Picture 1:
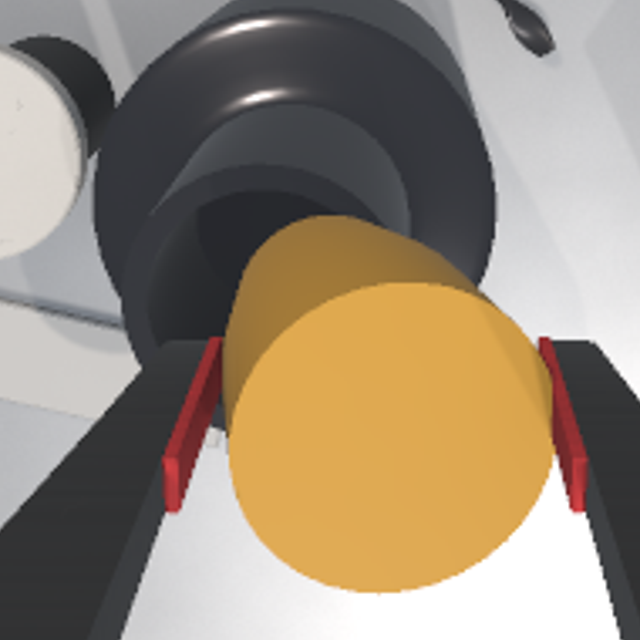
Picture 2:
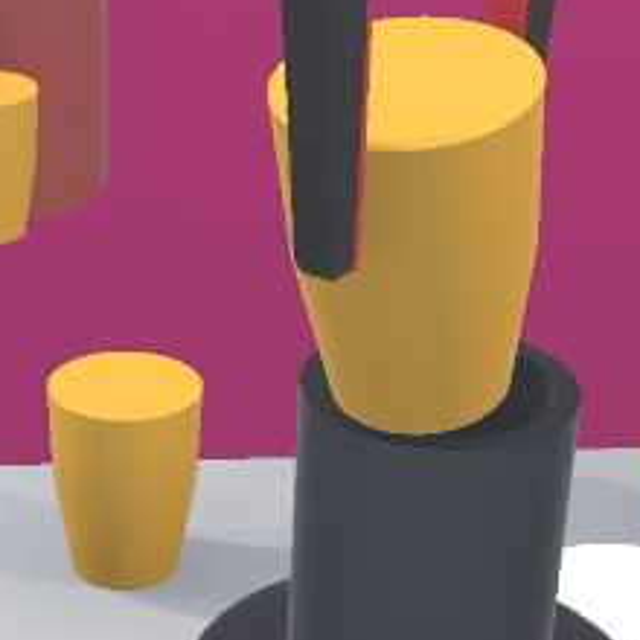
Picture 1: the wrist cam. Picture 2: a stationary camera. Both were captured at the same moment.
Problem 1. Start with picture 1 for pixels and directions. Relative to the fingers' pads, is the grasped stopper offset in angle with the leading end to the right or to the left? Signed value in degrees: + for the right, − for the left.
-12
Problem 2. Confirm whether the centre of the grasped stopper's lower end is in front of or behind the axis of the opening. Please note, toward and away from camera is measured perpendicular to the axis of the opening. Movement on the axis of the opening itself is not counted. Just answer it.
in front
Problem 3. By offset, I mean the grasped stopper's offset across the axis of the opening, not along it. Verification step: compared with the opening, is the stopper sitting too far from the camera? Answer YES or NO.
NO
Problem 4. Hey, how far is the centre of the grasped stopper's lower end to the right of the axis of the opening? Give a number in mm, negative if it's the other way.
+7.4
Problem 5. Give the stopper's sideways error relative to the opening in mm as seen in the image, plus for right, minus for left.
+7.4 mm
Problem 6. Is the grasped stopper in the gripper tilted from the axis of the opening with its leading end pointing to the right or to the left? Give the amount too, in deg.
12° left
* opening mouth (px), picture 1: [265, 305]
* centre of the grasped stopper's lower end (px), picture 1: [328, 303]
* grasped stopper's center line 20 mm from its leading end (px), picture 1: [357, 361]
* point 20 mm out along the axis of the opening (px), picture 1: [247, 362]
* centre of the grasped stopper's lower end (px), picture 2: [420, 380]
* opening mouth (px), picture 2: [439, 384]
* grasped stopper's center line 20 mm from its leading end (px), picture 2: [413, 242]
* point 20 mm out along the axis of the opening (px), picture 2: [452, 238]
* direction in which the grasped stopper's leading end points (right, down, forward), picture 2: [0.11, 0.76, 0.64]
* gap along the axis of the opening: 4.2 mm
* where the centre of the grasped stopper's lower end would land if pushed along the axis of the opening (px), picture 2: [417, 410]
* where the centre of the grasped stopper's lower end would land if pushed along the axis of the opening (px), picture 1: [330, 292]
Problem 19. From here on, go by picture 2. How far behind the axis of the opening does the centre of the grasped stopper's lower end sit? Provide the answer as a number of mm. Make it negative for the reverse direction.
-7.8
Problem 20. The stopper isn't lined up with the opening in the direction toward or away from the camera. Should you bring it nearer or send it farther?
Farther
